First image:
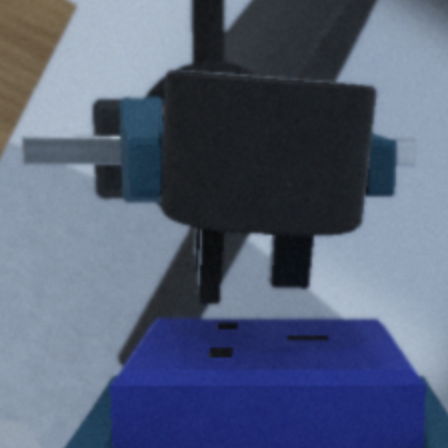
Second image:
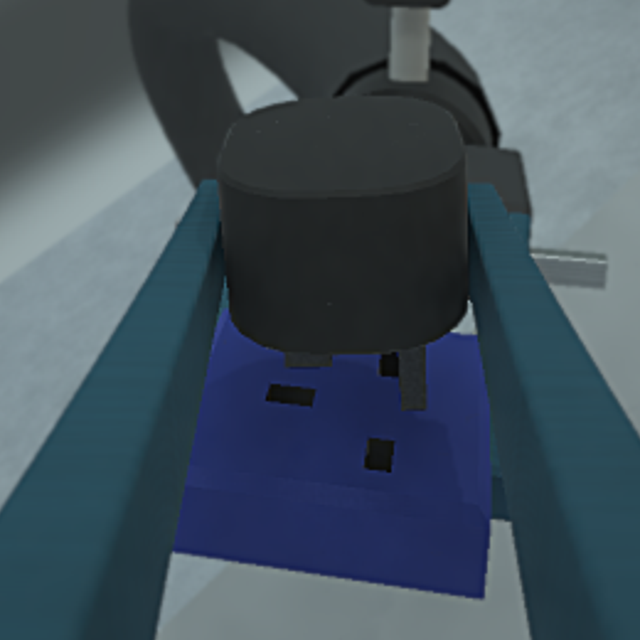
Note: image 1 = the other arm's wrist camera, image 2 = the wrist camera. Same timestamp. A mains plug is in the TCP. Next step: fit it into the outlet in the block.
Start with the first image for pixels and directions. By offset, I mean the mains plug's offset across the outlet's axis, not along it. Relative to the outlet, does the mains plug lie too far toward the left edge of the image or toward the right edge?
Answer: It lies too far toward the left edge.
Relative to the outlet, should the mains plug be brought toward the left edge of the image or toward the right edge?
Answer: It should be brought toward the right edge.
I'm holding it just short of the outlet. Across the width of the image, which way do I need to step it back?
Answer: To the right.
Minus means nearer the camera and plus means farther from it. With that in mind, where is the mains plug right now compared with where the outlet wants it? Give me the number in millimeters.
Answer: +1.9 mm
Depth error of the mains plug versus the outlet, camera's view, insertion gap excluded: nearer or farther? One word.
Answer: farther
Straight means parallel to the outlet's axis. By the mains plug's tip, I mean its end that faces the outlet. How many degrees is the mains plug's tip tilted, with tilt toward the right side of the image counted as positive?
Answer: -4°
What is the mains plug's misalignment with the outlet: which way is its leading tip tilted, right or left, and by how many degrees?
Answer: Left, 4 degrees
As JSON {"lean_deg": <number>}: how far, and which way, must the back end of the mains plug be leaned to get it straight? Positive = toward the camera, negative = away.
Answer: {"lean_deg": -6}
